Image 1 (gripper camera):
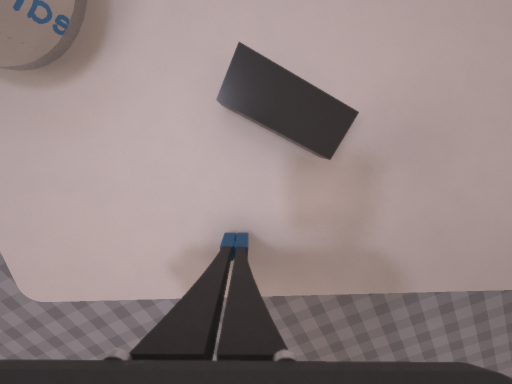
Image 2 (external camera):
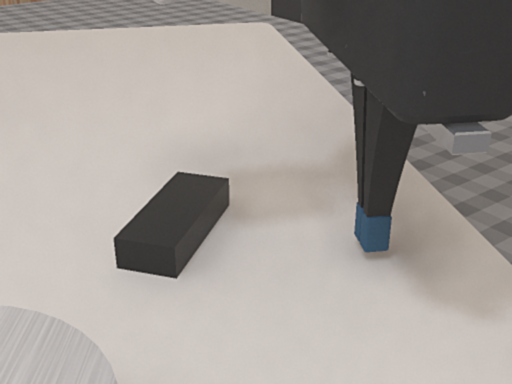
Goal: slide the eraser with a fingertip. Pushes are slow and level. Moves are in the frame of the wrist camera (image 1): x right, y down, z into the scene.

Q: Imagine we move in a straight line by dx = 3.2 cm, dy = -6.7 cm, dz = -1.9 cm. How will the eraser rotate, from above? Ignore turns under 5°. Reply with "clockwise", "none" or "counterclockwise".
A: counterclockwise

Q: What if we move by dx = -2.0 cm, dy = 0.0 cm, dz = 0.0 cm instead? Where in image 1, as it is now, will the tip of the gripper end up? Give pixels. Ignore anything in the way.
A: [204, 239]
